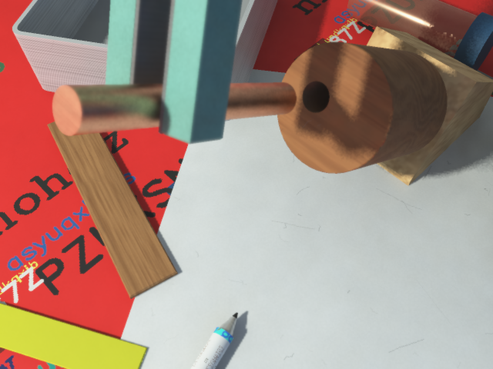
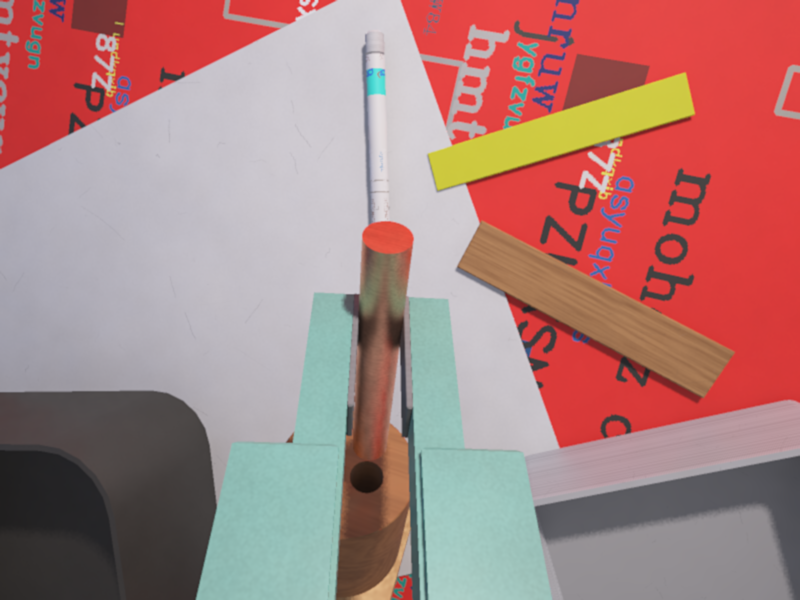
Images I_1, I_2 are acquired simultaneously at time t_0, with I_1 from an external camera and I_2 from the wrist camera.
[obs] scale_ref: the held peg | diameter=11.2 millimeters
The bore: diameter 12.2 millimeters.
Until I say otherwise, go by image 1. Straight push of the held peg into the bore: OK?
Yes. It's lined up and straight, so slide it straight in.
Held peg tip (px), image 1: [283, 98]
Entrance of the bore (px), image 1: [315, 97]
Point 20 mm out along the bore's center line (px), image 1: [287, 98]
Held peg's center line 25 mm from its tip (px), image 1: [238, 100]
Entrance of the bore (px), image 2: [366, 476]
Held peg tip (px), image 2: [369, 444]
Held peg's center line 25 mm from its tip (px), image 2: [373, 400]
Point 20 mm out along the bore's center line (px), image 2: [369, 448]
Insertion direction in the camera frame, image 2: [-0.08, 0.70, 0.71]
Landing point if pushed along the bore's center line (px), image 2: [366, 476]
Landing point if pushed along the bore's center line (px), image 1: [315, 97]
